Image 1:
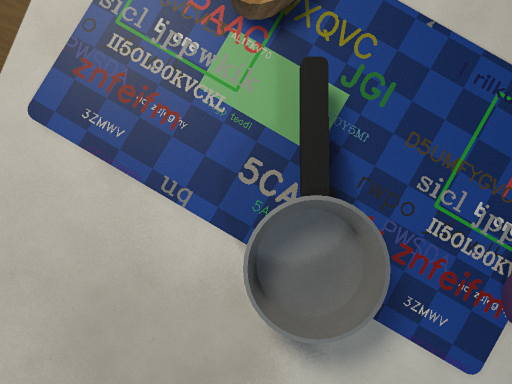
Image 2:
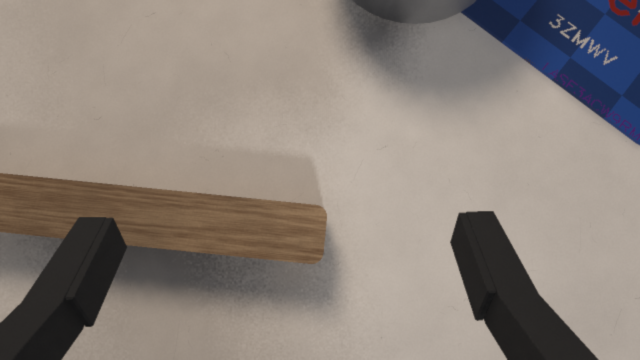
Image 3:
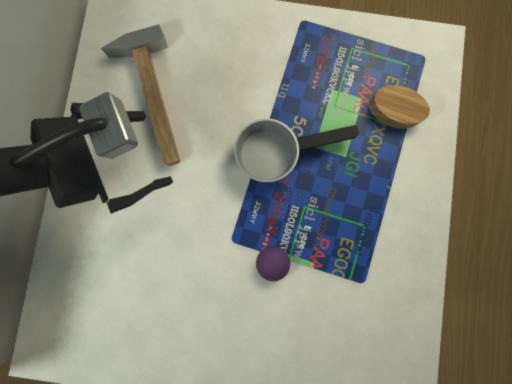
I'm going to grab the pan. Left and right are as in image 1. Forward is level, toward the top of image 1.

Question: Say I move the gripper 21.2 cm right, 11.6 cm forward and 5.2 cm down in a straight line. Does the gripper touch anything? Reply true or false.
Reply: false
